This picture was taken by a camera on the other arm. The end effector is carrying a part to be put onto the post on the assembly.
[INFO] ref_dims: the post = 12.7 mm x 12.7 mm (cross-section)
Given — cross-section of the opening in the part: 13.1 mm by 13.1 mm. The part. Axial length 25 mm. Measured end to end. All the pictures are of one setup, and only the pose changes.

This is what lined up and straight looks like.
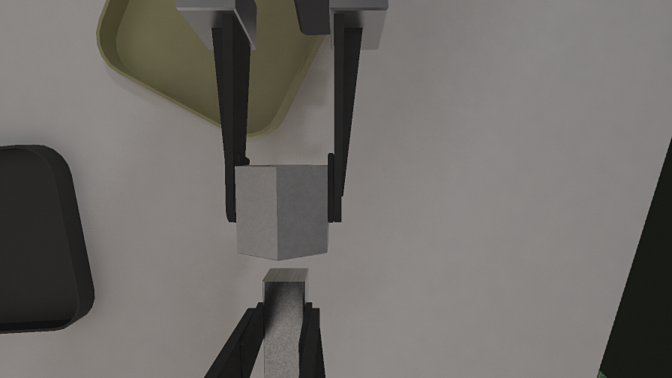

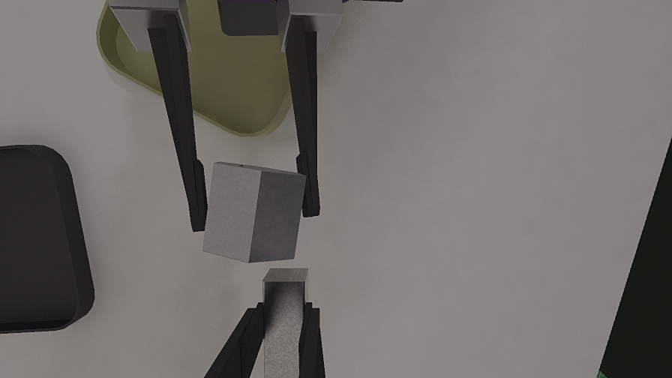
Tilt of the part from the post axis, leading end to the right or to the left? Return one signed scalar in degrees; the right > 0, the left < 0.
-9
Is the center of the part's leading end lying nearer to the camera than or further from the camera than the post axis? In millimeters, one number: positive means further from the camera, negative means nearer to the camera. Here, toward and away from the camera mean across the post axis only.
2.3
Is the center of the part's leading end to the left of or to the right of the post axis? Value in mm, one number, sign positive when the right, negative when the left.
-10.9
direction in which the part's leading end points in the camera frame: [-0.15, 0.99, 0.06]
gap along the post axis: 8.2 mm

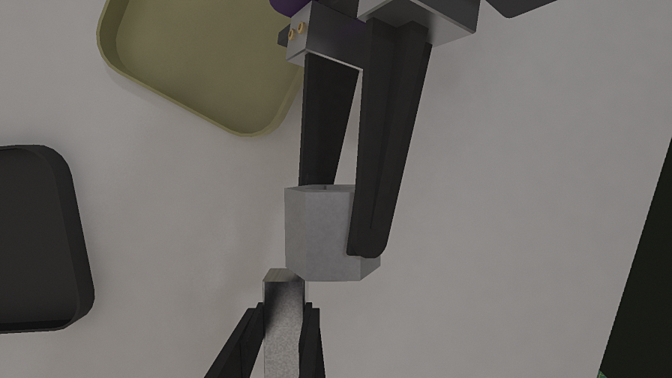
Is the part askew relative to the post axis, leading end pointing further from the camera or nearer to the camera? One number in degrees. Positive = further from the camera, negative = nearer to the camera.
0
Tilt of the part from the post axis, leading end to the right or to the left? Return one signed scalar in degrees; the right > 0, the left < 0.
0
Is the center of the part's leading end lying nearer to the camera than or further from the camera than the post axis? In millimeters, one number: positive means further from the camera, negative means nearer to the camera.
0.2
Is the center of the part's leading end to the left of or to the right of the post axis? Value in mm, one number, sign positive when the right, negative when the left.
14.5
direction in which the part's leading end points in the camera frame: [0.00, 1.00, 0.09]
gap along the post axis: 1.9 mm

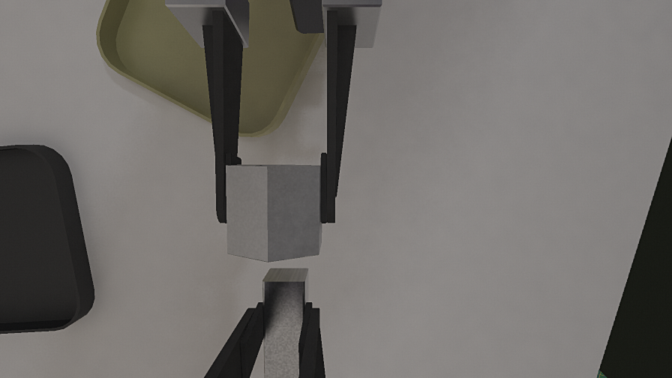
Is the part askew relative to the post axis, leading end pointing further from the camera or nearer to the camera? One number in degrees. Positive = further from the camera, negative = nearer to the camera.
0
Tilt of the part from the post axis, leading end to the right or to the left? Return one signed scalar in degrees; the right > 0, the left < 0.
-1
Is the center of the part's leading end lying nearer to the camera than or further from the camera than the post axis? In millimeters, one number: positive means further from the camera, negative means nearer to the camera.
-1.5
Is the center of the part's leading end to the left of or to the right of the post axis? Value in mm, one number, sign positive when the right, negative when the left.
-2.5
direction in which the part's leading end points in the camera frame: [-0.01, 1.00, 0.08]
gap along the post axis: 8.9 mm

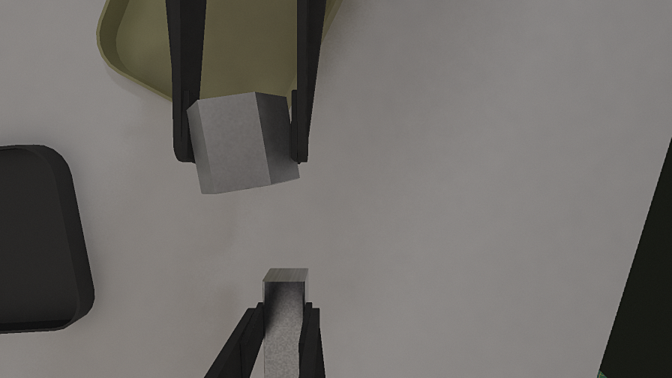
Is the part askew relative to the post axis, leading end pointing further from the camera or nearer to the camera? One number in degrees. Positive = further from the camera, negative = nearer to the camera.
-2
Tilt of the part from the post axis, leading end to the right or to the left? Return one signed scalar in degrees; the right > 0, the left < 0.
9
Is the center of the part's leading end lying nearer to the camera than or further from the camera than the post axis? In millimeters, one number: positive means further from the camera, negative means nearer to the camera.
2.4
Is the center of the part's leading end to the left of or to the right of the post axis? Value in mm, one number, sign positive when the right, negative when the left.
-10.2
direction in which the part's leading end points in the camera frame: [0.16, 0.98, 0.09]
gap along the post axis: 27.5 mm

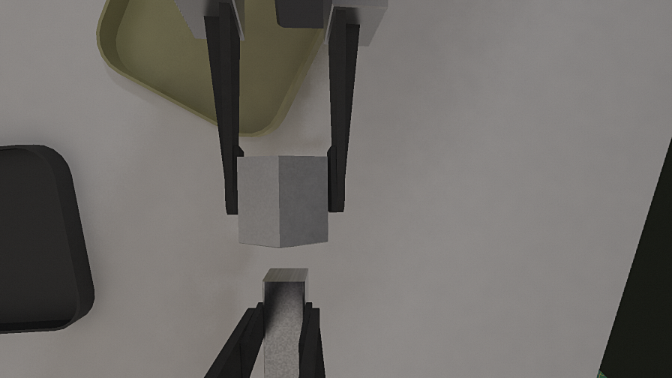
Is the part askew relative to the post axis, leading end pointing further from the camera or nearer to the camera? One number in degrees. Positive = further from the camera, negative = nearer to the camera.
-2
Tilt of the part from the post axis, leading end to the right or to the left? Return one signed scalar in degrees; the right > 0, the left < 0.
0
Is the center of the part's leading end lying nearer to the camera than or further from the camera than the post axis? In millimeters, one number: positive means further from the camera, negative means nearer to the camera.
1.5
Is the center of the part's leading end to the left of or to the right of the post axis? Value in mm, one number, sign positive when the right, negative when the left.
0.2
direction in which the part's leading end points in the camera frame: [0.01, 1.00, 0.05]
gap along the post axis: 11.2 mm

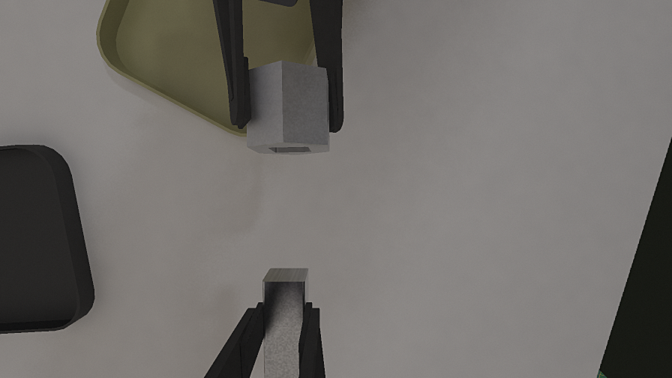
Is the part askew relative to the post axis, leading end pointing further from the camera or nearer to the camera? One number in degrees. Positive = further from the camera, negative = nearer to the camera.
-7
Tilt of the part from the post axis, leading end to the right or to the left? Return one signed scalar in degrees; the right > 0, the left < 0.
0
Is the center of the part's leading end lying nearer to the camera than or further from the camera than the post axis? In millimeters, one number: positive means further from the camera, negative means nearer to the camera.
14.0
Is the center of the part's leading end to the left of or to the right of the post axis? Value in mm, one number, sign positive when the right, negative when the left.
1.9
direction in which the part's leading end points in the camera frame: [0.02, 1.00, -0.03]
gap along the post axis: 38.8 mm

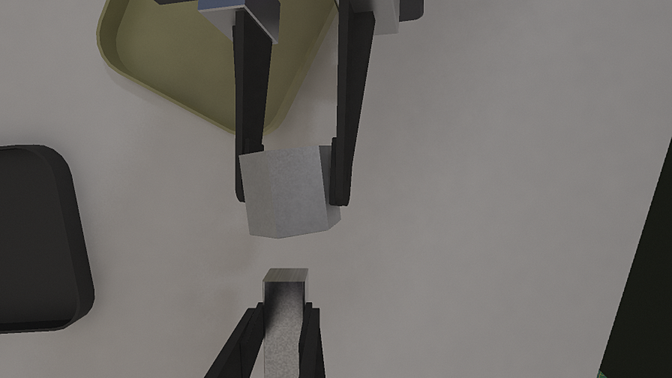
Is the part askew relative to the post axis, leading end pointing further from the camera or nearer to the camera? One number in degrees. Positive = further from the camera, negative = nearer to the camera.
-1
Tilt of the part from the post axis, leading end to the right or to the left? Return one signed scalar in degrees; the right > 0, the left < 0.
6
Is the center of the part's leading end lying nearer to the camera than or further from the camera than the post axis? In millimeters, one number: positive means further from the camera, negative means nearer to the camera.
5.2
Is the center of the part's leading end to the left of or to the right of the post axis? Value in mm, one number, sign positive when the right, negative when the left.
3.5
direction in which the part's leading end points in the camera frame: [0.11, 0.99, 0.08]
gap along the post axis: 13.6 mm
